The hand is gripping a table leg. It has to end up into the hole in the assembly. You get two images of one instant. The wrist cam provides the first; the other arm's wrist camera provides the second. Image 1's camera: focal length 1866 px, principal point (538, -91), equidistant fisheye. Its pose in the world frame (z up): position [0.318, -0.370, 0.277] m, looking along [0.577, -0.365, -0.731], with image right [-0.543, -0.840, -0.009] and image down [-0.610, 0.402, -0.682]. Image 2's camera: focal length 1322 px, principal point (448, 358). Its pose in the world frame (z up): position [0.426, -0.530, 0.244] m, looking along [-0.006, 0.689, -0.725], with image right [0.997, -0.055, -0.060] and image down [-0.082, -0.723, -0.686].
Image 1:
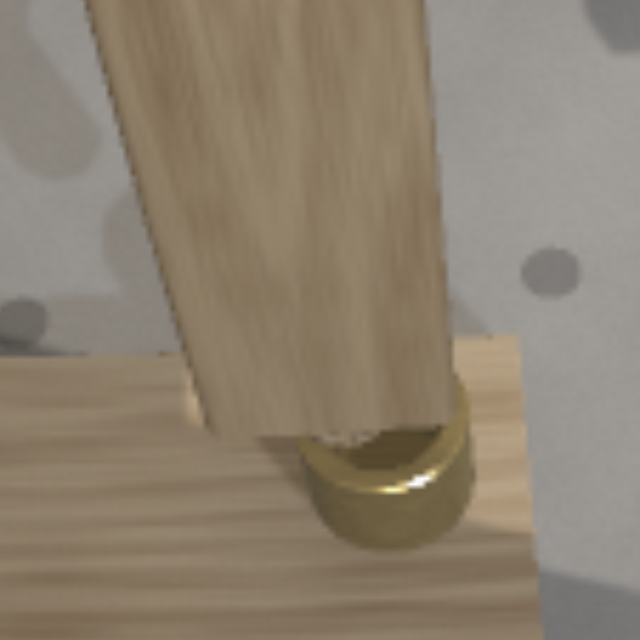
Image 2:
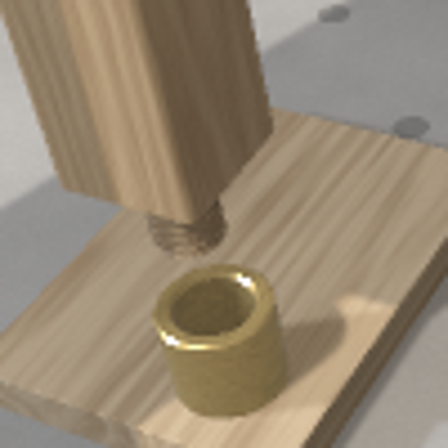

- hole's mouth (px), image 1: (380, 412)
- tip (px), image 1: (341, 400)
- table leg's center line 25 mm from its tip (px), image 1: (313, 246)
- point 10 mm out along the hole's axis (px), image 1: (371, 359)
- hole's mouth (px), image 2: (213, 303)
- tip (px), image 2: (190, 235)
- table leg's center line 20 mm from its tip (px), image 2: (156, 111)
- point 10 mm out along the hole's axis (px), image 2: (198, 248)
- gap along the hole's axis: 8.9 mm
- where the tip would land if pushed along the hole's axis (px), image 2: (203, 284)
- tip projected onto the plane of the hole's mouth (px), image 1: (351, 445)

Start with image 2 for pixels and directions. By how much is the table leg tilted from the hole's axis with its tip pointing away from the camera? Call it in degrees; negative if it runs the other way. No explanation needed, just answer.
1

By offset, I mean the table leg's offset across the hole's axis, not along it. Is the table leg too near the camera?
No

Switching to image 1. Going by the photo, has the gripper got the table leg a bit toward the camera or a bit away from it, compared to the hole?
A bit toward the camera, 2.9 mm.

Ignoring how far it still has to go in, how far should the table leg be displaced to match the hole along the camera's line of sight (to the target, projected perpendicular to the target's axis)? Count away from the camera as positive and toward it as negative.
+2.9 mm
